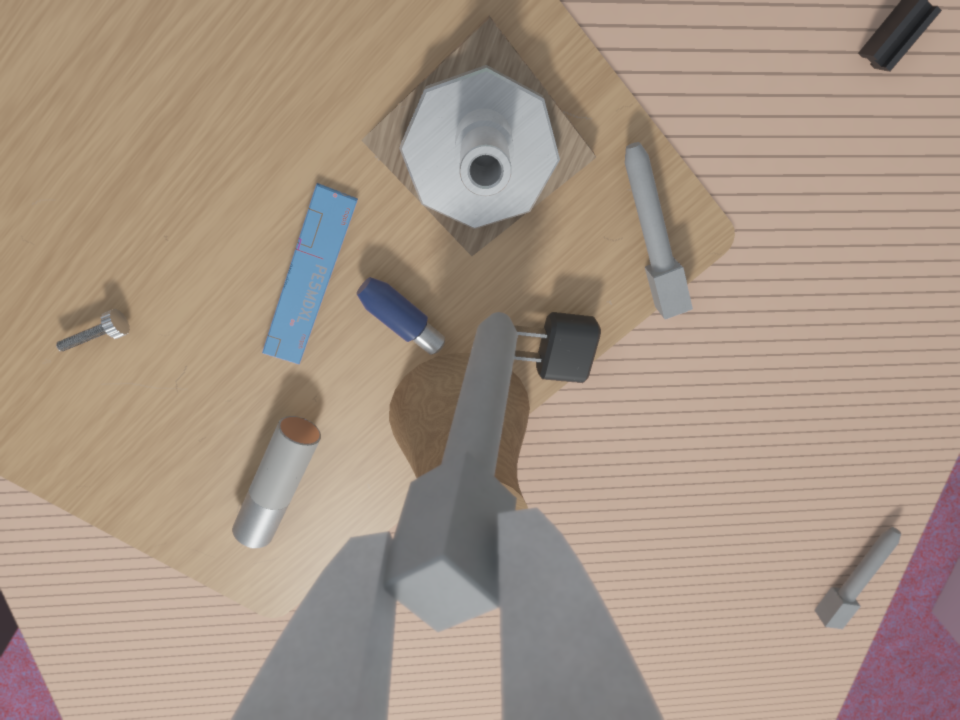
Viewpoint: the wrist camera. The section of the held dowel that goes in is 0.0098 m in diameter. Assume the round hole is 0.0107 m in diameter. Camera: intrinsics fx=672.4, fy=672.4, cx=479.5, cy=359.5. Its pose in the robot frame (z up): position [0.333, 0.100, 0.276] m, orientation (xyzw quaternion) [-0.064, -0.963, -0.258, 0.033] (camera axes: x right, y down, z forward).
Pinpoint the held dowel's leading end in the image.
(499, 322)
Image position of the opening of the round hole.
(485, 171)
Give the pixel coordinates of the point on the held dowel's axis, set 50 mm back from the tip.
(468, 464)
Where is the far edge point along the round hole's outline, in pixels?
(486, 186)
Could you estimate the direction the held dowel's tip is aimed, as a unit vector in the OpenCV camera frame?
[0.14, -0.56, 0.82]
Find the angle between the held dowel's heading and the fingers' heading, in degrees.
8°
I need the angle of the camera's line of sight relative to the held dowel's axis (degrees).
32°
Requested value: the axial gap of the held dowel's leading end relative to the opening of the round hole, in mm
80.9 mm
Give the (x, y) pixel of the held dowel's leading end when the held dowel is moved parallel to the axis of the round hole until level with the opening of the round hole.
(491, 201)
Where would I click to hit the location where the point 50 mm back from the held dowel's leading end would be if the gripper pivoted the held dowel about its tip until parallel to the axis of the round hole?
(509, 464)
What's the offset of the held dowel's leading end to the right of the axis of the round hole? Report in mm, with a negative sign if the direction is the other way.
1.3
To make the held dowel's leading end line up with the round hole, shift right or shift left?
Left
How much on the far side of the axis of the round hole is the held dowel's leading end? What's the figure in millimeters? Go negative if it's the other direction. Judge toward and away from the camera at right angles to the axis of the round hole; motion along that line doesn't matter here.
10.6
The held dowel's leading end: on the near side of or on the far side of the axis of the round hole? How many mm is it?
Far side, 10.6 mm
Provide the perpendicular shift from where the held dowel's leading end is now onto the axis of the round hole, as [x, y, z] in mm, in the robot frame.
[0.9, -10.6, 0.6]
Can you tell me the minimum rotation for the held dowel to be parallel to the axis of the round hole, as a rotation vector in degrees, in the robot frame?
[0, -8, 1]
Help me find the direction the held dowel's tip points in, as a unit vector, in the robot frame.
[-0.24, -0.06, -0.97]
